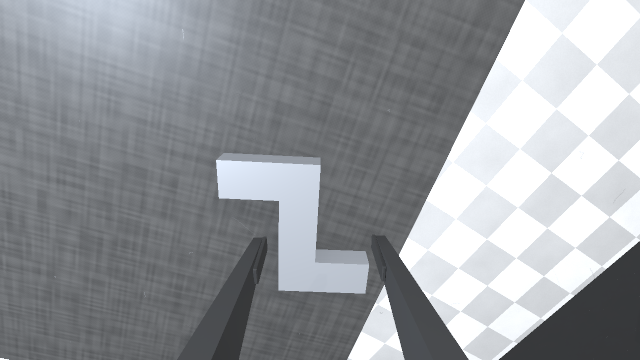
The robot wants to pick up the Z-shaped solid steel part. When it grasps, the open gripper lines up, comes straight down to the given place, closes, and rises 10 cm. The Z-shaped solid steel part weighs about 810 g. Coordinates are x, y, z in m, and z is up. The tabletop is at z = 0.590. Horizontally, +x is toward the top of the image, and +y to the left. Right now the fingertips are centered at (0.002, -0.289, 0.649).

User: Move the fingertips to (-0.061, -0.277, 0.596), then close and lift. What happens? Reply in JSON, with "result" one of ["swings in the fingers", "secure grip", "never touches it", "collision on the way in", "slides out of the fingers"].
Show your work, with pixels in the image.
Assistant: Open fingertips: (267, 271) and (341, 270)
Their height above the table: 0.006 m
Way in: a finger hits the Z-shaped solid steel part at (345, 275).
Answer: {"result": "collision on the way in"}
